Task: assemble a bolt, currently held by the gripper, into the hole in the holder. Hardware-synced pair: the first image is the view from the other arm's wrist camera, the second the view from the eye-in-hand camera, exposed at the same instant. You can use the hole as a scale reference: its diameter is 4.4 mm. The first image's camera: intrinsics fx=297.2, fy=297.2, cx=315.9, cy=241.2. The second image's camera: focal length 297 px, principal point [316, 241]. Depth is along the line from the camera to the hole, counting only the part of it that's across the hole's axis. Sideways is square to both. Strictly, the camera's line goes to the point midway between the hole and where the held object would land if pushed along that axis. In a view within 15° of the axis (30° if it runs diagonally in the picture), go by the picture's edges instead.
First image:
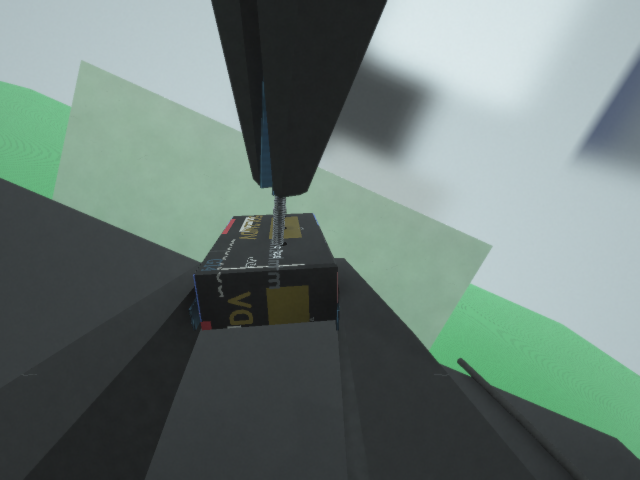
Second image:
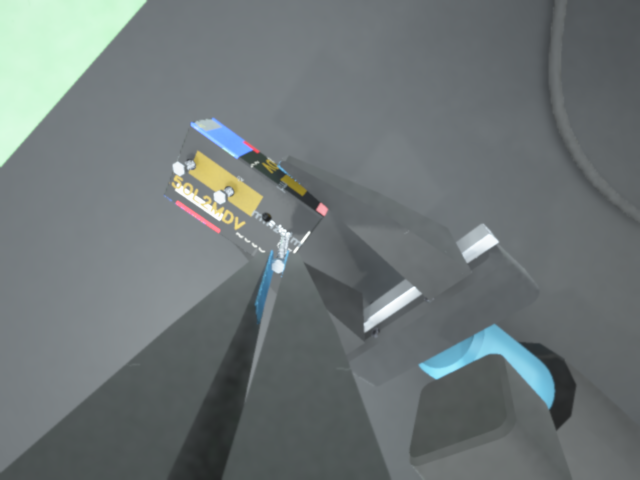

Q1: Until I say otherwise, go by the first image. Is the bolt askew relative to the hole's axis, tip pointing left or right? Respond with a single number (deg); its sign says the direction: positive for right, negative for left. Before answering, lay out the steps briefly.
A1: Tip at [277, 243]
10 mm back along its center line: [279, 207]
If it were straight, that would be at [275, 205]
The difference has a component of 4.3 px right
At about 4.04 px/mm, that's 4.3 / 4.04 = 1.1 mm
Its back end leans asin(1.1 / 10) = 6° that way, so its tip points left
Final answer: -6
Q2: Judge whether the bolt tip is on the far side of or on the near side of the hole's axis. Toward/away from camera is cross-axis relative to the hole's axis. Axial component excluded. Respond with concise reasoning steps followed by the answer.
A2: The first image: tip at [277, 243], hole at [280, 243]
The second image: tip at [285, 238], hole at [266, 217]
Let g be the gap along the axis, d the offset away from the first image's camera, and s the offset to the right in the first image
s ≈ -0.8 mm
In the first image it looks 0.2 mm out along the axis: 0.95 g + 0.32 d = 0.2
In the second image it looks 10.6 mm across the axis (right is positive): -0.98 d - 0.19 s = 10.6
Solving: g = 3.8 mm, d = -10.7 mm
Final answer: near side
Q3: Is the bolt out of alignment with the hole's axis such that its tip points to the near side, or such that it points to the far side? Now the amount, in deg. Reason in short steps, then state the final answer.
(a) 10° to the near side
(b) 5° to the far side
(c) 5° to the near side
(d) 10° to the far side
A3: If it were straight, the bolt would be seen about 72° from end-on
It's seen about 62° from end-on
Its back end leans 72 - 62 = 10° to the near side, so its tip points to the far side
Final answer: d
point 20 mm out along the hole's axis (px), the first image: [276, 176]
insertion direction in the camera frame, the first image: [0.02, 0.95, 0.31]
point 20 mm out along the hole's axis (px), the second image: [244, 240]
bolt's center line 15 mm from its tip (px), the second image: [280, 258]
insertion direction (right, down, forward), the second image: [0.22, -0.46, 0.86]
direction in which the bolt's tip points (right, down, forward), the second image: [0.02, -0.47, 0.88]
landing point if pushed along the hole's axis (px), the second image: [288, 234]
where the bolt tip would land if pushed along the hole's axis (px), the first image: [278, 256]
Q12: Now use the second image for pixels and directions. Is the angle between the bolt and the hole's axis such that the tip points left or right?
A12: left
